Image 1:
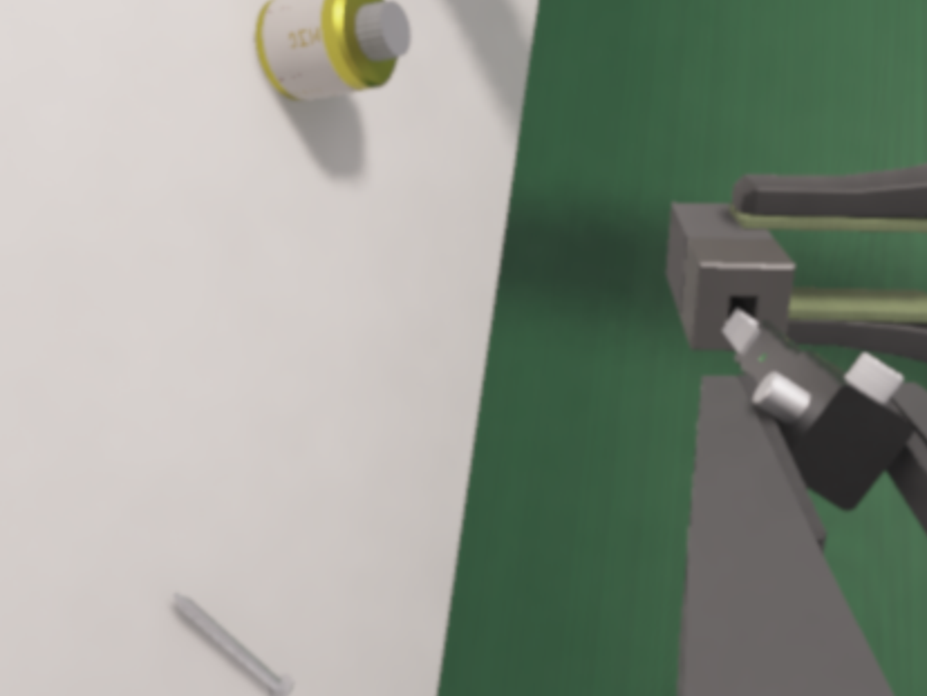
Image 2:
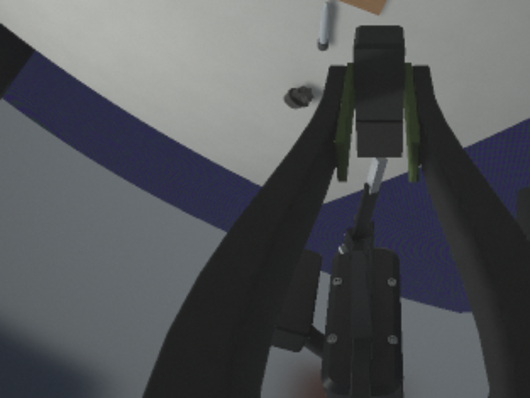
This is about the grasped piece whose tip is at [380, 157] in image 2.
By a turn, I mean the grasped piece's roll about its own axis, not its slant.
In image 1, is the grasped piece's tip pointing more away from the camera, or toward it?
away
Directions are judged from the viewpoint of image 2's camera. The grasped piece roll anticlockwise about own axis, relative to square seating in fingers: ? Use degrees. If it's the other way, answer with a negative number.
31
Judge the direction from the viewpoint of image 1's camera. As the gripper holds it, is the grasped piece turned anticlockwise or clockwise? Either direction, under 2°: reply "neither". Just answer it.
clockwise
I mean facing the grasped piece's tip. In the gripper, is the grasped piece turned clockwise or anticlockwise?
anticlockwise
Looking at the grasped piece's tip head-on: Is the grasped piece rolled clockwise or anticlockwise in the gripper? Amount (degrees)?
anticlockwise, 31°
